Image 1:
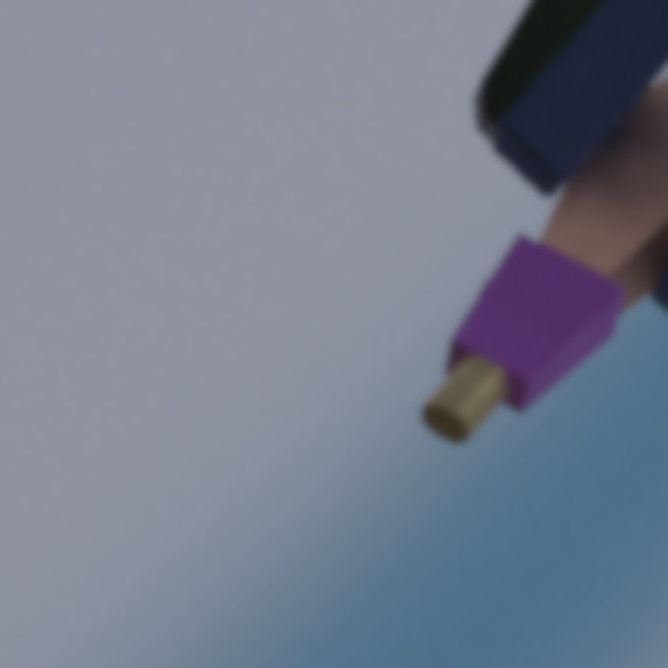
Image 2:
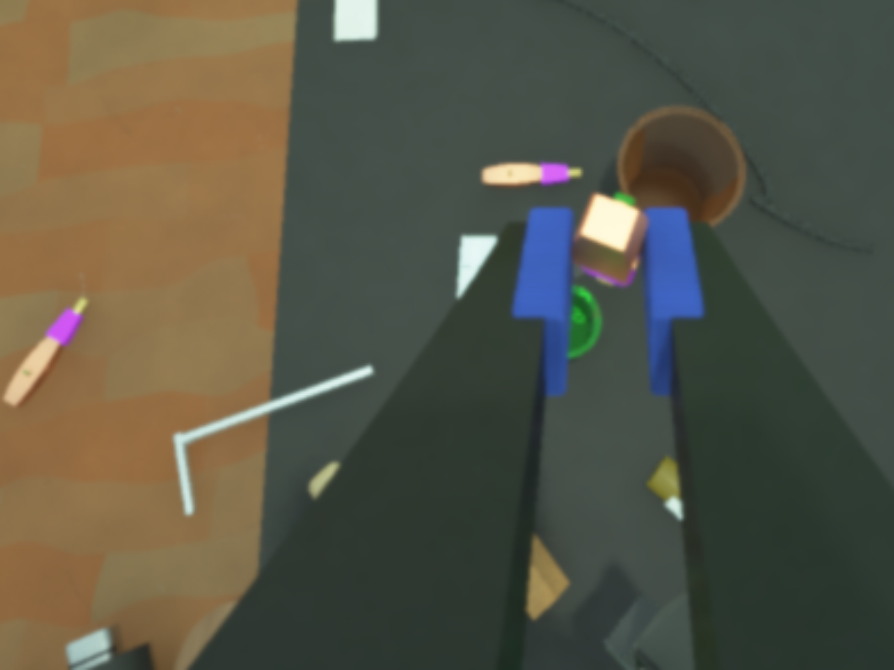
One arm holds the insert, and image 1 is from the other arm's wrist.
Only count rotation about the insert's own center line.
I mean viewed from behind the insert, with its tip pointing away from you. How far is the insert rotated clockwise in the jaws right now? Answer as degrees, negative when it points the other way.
21
